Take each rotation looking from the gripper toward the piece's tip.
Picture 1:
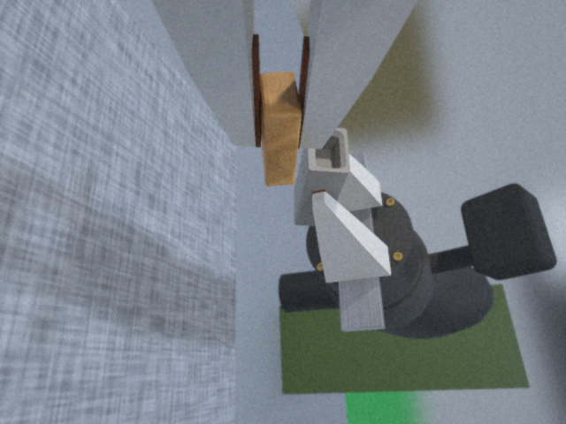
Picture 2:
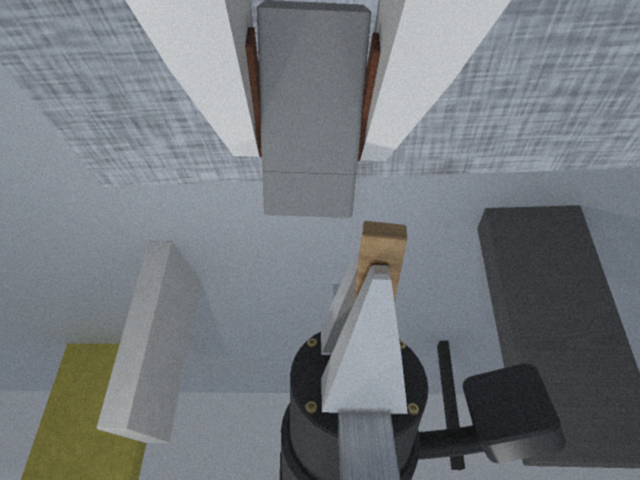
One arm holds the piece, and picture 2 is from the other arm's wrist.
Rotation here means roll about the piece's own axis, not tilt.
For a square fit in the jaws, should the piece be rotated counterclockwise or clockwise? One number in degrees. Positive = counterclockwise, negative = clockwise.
-8

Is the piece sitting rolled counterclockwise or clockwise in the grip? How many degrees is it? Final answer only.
8° counterclockwise
